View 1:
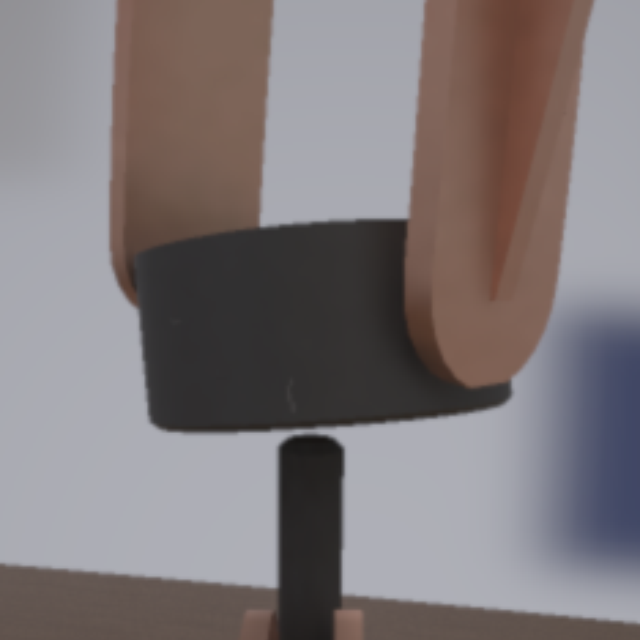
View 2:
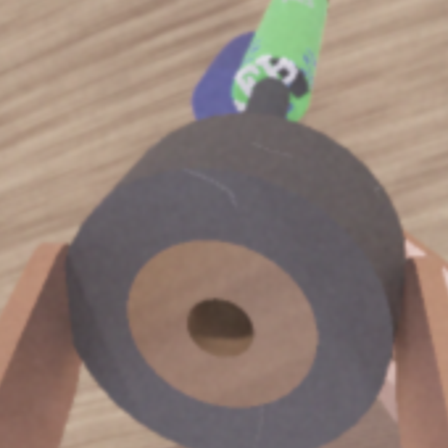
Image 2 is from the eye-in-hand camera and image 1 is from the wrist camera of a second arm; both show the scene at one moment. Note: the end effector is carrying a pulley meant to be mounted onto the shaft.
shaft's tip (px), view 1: [310, 438]
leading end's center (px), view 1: [330, 409]
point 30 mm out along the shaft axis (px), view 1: [314, 175]
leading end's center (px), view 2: [257, 253]
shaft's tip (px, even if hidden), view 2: [229, 227]
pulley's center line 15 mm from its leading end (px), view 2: [227, 312]
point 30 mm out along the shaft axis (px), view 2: [190, 356]
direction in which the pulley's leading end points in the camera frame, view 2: [0.20, -0.50, 0.84]
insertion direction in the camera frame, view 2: [0.08, -0.51, 0.85]
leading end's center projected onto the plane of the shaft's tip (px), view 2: [261, 238]
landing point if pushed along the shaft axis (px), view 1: [330, 446]
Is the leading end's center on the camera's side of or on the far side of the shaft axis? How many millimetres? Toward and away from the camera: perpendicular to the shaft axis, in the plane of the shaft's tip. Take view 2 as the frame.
0 mm
